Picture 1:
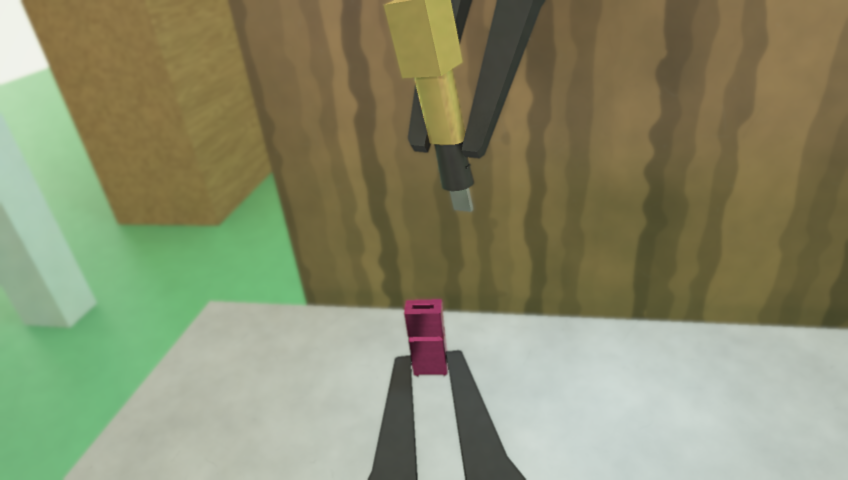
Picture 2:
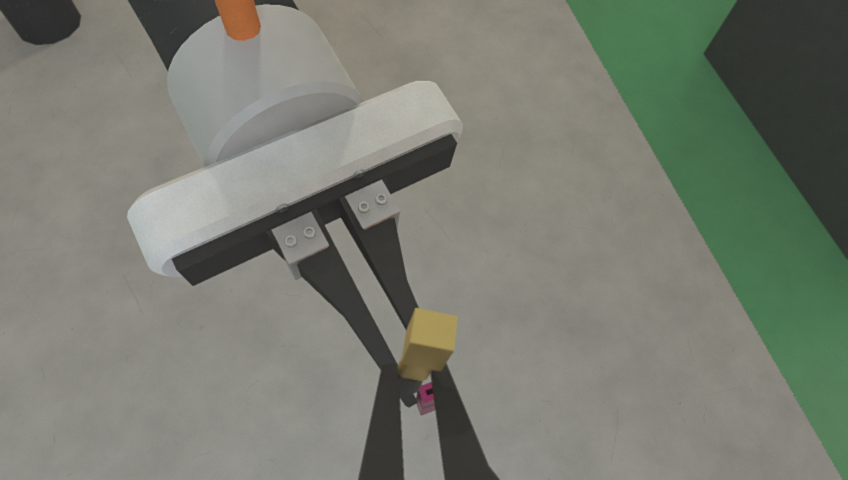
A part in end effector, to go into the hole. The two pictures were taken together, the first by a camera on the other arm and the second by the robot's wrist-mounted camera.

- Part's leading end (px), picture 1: (463, 210)
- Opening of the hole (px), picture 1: (422, 306)
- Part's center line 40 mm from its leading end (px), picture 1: (426, 43)
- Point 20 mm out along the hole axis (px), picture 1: (414, 243)
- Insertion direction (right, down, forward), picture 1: [0.10, 0.85, 0.52]
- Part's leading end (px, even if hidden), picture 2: (403, 389)
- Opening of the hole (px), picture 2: (433, 390)
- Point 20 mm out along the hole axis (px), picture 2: (438, 375)
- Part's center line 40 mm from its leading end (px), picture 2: (427, 343)
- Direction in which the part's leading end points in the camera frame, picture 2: [-0.17, 0.51, 0.84]
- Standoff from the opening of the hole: 27.7 mm
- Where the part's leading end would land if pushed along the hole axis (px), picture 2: (401, 408)
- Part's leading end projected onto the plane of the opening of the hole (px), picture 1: (470, 300)
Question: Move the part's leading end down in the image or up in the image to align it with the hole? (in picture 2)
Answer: Up
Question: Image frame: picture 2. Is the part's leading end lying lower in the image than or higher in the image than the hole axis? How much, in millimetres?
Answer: Lower, 6.4 mm
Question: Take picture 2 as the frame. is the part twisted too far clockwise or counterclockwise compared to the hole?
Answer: clockwise
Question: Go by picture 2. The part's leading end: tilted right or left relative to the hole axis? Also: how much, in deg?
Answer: Left, 7°
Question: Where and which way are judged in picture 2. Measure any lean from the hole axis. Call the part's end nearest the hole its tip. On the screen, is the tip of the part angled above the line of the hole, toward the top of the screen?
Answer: No
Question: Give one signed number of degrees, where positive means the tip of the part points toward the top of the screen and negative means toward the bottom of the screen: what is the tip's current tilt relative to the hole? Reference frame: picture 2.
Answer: -3
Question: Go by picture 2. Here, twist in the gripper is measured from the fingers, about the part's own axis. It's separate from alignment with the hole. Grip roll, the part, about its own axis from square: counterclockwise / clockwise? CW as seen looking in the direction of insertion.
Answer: Clockwise
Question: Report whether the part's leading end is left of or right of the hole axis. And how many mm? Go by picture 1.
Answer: Right, 12.9 mm
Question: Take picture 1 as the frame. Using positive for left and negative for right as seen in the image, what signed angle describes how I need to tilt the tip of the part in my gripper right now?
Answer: 7°
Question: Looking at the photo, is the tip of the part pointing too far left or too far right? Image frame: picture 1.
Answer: It's pointing too far right.
